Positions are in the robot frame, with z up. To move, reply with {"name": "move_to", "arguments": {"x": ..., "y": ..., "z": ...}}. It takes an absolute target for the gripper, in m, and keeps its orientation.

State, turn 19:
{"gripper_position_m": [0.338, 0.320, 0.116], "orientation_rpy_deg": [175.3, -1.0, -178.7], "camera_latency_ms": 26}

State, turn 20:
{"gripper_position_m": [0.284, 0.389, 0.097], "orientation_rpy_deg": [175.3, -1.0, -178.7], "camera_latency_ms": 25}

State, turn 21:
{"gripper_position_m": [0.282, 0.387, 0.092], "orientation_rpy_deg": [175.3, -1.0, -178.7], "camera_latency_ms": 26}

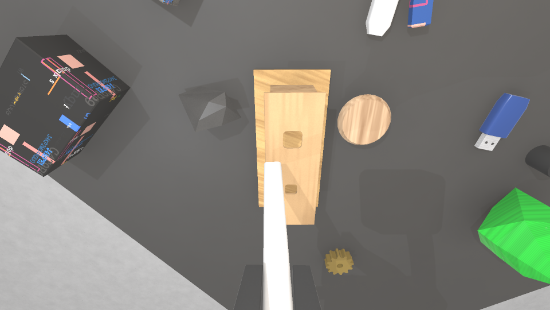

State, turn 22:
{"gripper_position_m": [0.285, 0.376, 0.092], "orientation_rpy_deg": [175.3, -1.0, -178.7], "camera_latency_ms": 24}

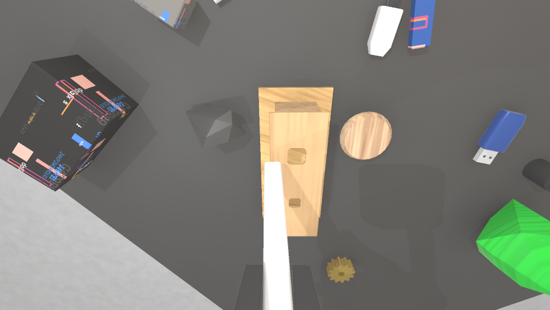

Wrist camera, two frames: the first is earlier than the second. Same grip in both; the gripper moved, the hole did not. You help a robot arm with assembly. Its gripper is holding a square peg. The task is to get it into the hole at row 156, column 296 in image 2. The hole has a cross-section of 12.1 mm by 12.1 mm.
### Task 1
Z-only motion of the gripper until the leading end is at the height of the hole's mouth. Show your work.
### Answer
Now at [0.285, 0.376, 0.092]
Move by [0.000, 0.000, -0.010]
x: 0.285 + 0.000 = 0.285
y: 0.376 + 0.000 = 0.376
z: 0.092 - 0.010 = 0.082
Final answer: {"name": "move_to", "arguments": {"x": 0.285, "y": 0.376, "z": 0.082}}
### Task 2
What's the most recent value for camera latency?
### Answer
24 ms
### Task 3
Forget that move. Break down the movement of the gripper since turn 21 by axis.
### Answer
[0.003, -0.011, 0.000]
